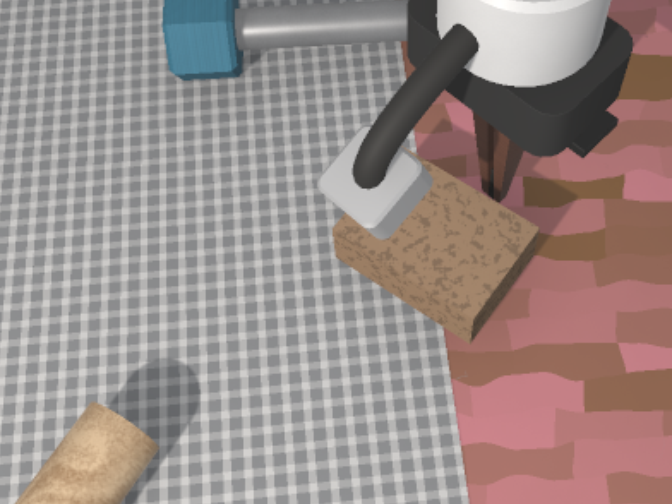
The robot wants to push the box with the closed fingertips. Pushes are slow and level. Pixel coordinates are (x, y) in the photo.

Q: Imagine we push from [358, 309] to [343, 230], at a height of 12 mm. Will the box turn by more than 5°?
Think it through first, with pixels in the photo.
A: In the photo, it goes mostly up.
The center of mass is at [435, 242]. Projected to the push's height, it's at [434, 246].
The push's line passes left of the center of mass.
Pushing up, left of the center of mass, turns it clockwise.
Answer: Yes.
